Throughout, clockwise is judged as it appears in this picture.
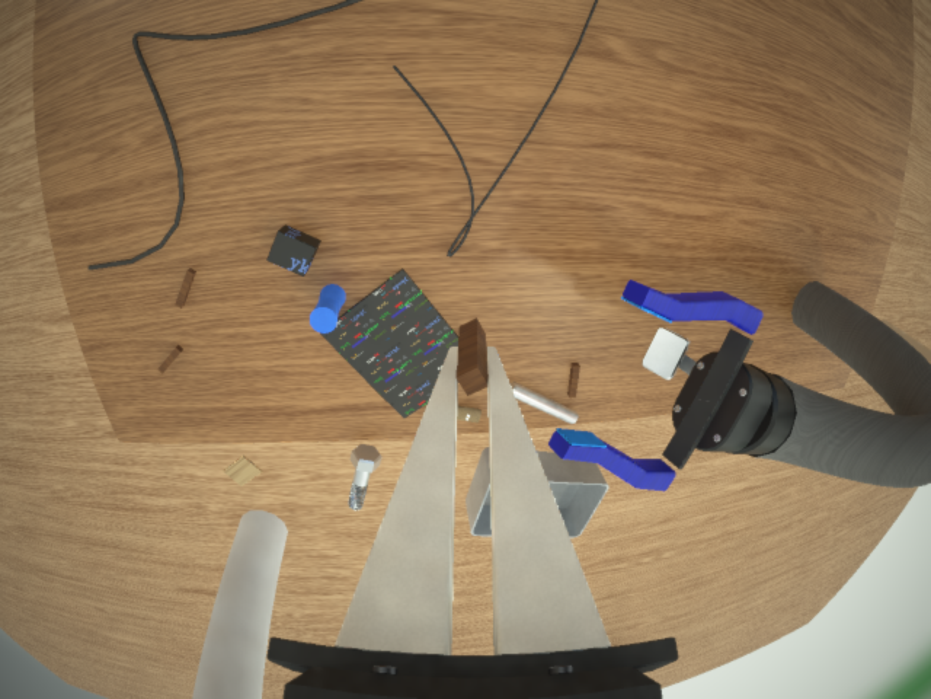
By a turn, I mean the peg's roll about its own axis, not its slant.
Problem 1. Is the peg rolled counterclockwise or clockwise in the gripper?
Counterclockwise
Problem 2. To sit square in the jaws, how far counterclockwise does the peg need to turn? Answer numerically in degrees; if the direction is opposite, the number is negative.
-28
